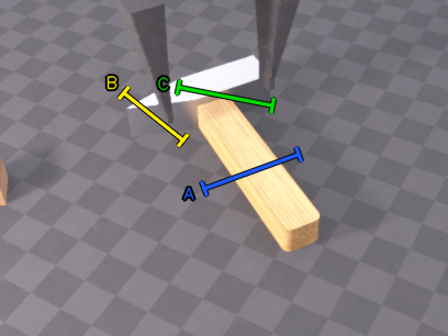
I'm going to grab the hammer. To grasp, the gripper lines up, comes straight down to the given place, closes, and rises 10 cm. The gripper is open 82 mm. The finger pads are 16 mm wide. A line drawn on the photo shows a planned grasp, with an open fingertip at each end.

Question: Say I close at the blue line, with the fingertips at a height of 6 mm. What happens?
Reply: It swings in the fingers, since they grip too far from its center of mass.
